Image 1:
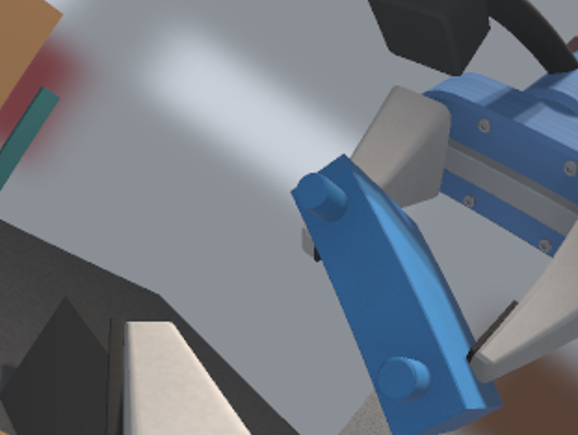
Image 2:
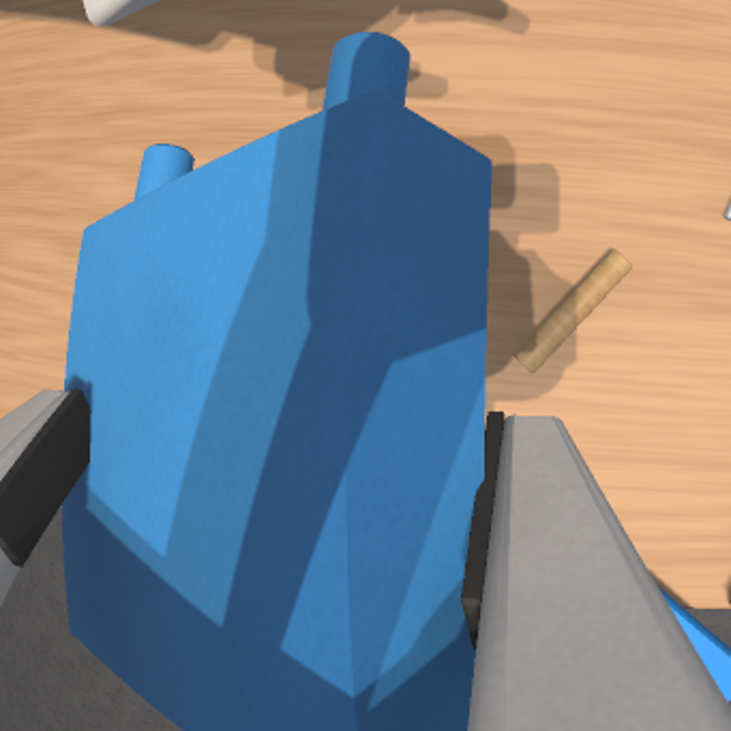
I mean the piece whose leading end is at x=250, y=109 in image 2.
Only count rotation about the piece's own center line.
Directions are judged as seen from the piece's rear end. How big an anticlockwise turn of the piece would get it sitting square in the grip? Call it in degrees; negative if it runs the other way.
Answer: -28

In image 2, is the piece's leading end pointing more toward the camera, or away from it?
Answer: Away
